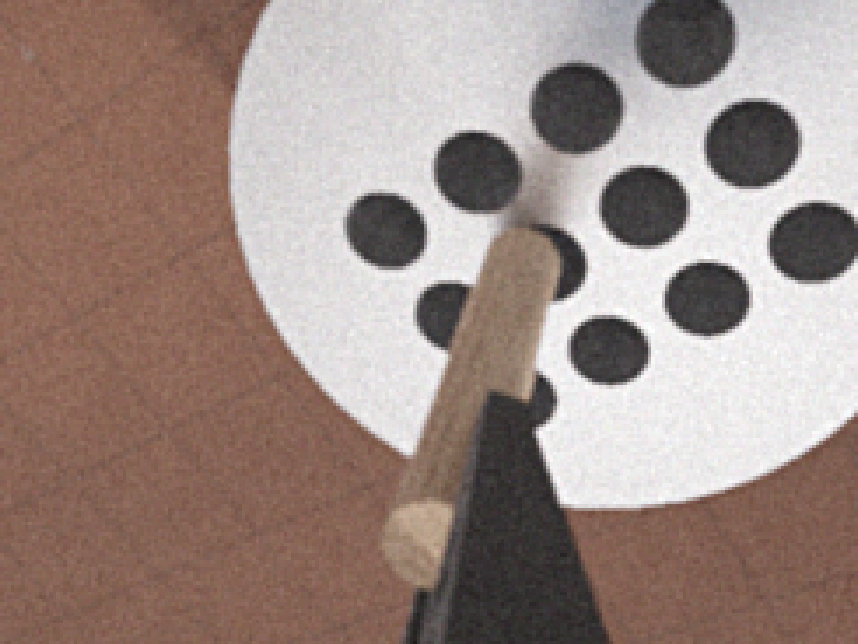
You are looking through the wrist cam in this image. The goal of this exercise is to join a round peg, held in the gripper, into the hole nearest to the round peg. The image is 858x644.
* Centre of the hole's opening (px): [545, 265]
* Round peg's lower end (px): [521, 262]
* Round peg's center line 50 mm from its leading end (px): [467, 446]
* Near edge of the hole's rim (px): [557, 226]
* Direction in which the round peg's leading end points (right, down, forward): [0.16, -0.51, 0.84]
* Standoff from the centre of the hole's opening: 2.4 mm
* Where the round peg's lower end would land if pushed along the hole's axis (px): [523, 255]
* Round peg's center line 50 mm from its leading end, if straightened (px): [459, 455]
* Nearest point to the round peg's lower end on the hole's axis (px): [543, 272]
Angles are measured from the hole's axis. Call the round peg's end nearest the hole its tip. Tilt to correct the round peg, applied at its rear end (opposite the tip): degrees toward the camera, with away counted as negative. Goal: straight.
-2°
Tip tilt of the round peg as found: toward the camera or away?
As found, the tip is tilted 2° away from the camera.
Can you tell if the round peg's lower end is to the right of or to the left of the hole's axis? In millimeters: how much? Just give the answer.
Left, 3.5 mm
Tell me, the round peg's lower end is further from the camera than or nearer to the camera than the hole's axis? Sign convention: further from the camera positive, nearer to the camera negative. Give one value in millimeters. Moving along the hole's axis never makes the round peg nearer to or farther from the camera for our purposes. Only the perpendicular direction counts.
-0.5
